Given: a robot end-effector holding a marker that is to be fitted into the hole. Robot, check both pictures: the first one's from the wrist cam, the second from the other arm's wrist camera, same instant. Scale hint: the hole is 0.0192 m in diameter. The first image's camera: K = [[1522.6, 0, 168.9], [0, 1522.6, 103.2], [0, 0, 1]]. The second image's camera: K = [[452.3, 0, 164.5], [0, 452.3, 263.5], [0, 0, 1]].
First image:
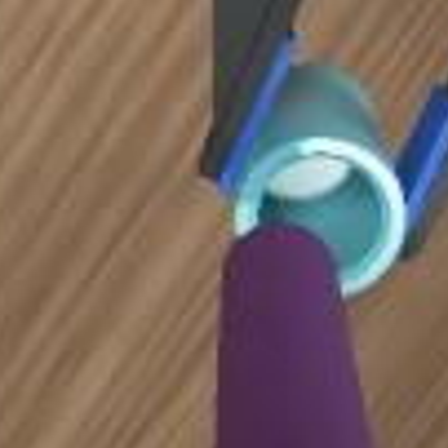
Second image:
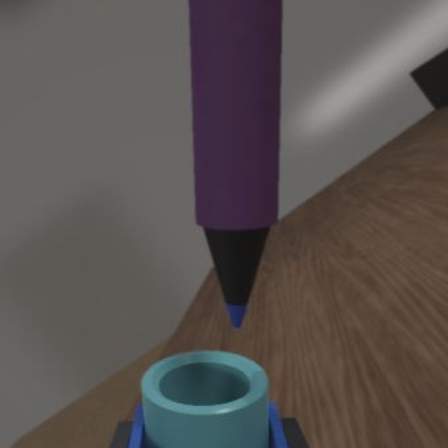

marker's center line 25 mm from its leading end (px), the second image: (236, 205)
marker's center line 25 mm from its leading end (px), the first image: (280, 285)

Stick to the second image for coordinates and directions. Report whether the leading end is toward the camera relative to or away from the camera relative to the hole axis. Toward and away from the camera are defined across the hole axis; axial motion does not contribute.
away
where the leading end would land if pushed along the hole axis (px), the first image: (274, 208)
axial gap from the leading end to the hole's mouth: 10.6 mm
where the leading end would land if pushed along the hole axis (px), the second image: (238, 373)
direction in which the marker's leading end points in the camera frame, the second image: [0.05, 0.96, 0.28]

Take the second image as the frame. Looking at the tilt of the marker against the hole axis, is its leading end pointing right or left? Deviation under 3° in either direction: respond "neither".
neither

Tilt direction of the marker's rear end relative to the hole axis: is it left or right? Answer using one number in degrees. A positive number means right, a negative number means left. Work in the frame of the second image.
1.1
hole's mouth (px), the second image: (203, 377)
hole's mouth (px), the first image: (320, 220)

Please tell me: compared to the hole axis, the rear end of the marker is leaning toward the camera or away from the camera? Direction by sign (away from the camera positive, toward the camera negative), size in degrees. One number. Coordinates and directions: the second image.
-2.1

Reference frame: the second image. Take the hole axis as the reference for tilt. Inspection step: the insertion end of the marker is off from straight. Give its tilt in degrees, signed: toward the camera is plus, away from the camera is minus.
-2.1°
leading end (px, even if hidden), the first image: (275, 230)
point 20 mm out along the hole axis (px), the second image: (199, 285)
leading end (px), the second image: (236, 326)

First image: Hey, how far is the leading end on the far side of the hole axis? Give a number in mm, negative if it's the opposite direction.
-2.7

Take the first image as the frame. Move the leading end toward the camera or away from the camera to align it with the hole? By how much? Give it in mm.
away, 2.7 mm

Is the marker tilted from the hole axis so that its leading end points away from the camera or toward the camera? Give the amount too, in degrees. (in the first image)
away, 2.4°

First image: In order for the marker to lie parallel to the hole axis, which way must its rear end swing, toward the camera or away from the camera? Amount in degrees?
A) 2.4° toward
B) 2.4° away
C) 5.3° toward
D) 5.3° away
B
